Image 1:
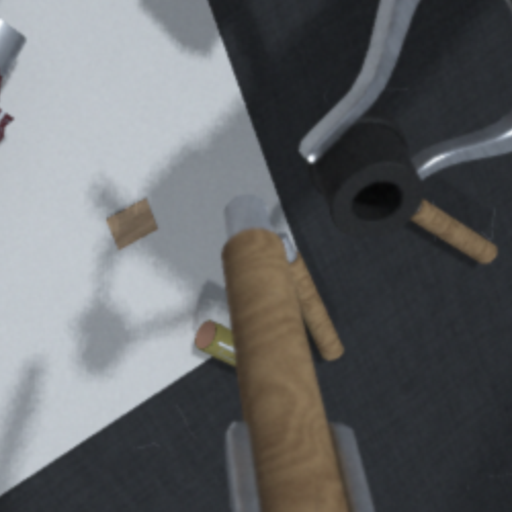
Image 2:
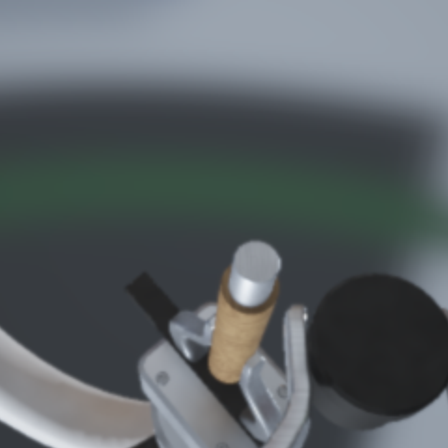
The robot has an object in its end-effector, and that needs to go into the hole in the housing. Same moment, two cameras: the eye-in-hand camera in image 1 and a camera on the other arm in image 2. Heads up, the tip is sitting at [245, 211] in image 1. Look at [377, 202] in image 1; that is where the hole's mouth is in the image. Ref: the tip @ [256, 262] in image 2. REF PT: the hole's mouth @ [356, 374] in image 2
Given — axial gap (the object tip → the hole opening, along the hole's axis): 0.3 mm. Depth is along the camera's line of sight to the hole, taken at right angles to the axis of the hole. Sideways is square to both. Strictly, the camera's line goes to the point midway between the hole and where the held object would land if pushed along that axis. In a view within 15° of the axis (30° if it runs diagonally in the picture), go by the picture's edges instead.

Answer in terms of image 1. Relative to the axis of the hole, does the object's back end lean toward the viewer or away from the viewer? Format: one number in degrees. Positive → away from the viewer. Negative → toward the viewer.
-1

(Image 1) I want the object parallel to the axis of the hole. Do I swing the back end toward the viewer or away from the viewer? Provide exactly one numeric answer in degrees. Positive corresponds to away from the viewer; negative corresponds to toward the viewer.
1
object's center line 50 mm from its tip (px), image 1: [275, 373]
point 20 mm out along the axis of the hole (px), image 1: [403, 258]
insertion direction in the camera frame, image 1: [-0.03, -0.69, 0.72]
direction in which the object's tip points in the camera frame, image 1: [0.01, -0.69, 0.72]
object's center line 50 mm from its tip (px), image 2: [238, 327]
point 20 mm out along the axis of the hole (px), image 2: [338, 396]
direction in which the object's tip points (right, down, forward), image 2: [0.06, -0.46, -0.88]
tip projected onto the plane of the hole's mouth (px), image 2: [256, 261]
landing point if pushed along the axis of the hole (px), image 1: [245, 210]
